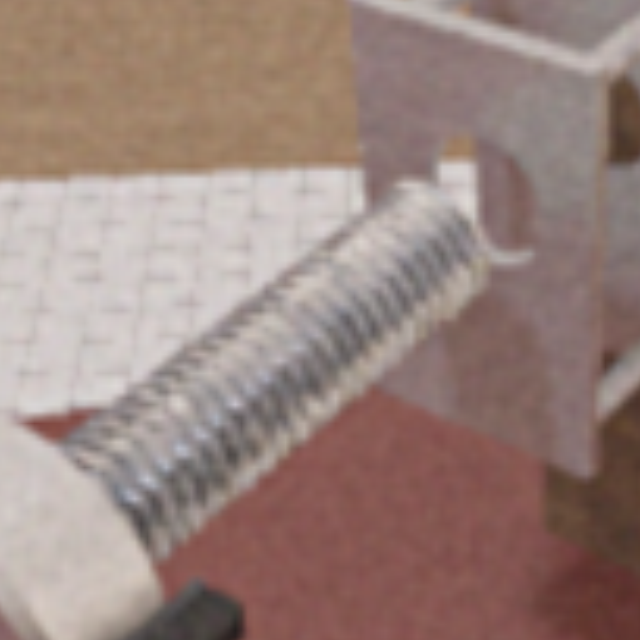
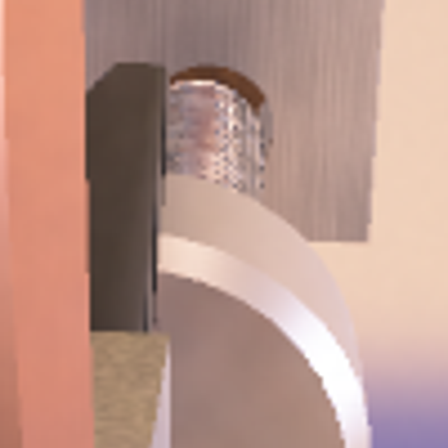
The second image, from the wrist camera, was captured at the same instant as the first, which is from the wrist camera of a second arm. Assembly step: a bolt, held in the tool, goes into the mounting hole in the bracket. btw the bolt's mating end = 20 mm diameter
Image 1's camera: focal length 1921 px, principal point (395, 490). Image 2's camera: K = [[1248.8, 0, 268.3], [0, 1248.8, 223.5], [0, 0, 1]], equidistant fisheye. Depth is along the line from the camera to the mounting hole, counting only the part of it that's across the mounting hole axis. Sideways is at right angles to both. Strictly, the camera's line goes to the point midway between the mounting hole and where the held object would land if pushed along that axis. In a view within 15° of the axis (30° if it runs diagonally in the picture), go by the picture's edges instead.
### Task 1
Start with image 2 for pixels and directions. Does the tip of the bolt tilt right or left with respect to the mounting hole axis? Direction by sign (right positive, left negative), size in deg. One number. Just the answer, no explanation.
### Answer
+2

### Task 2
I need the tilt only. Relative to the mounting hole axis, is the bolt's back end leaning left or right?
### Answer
left

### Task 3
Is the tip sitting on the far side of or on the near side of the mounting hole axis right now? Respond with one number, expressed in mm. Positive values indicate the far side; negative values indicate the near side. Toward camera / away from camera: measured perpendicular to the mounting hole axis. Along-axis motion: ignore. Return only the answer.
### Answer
-0.8

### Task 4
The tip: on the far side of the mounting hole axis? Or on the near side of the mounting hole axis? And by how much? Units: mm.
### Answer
near side, 0.8 mm

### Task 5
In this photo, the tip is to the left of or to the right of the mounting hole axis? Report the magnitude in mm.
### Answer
left, 1.5 mm

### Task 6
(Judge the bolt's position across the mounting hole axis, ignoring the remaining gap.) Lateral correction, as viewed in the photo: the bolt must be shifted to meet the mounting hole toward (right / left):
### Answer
Right
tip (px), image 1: (437, 240)
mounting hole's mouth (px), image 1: (483, 200)
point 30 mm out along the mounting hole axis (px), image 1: (355, 302)
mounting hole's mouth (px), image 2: (208, 129)
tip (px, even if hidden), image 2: (197, 143)
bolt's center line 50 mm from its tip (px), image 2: (170, 268)
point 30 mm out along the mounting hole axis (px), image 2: (204, 194)
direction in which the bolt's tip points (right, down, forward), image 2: [0.01, -0.33, 0.94]
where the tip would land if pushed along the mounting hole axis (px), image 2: (199, 123)
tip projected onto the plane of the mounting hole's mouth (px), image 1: (479, 207)
